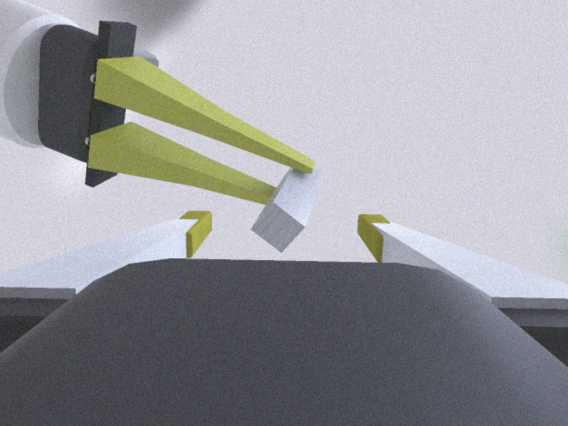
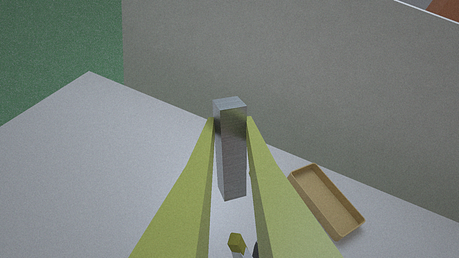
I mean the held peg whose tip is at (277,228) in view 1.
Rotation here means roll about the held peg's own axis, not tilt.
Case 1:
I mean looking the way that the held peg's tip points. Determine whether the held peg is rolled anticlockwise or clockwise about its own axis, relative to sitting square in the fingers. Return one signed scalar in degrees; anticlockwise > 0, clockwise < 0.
18

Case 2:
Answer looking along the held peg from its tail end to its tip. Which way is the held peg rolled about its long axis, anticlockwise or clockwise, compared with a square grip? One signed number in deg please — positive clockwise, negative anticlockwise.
-18

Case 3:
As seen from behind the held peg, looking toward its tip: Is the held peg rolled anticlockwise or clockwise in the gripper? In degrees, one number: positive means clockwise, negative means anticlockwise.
-18
